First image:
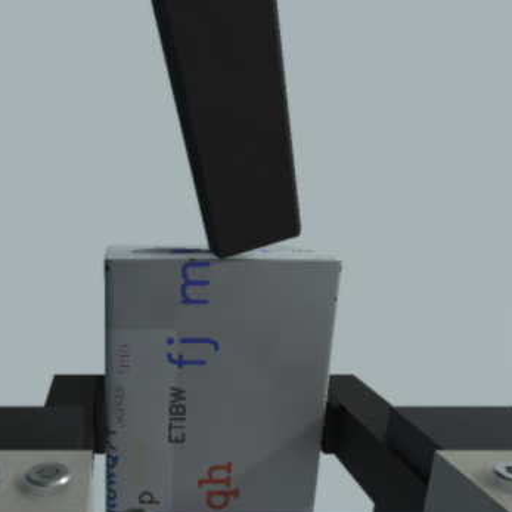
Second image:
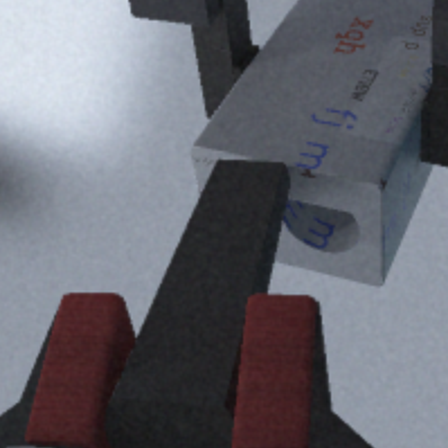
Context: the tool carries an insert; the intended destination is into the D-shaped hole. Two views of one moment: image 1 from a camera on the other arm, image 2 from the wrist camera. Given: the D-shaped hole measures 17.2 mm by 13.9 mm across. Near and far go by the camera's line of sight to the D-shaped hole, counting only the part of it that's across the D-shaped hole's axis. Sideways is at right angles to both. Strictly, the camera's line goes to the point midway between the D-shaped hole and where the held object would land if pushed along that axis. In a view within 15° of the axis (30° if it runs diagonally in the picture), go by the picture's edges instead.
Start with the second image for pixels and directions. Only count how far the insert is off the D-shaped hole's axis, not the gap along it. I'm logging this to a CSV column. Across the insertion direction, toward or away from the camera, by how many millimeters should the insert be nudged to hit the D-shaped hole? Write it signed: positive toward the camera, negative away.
-5

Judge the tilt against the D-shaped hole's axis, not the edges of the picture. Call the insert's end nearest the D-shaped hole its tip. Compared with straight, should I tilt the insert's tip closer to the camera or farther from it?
Closer to the camera.

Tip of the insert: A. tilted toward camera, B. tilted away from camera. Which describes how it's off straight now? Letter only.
B

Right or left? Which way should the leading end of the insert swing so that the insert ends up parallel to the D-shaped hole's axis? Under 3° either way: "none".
Right
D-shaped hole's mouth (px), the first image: (173, 251)
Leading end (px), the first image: (253, 235)
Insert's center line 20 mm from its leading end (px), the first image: (233, 120)
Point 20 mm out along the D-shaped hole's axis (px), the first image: (177, 142)
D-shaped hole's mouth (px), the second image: (320, 223)
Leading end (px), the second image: (250, 182)
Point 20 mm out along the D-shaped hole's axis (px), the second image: (283, 296)
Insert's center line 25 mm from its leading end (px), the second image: (232, 234)
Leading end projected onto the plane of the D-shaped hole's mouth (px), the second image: (258, 169)
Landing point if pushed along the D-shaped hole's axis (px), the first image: (251, 257)

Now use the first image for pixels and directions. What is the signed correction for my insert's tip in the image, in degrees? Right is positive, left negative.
-14°

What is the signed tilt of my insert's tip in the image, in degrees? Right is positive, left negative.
14°

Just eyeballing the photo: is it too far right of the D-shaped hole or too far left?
It's too far right.

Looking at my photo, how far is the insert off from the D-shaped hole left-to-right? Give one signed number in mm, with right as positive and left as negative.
+14 mm
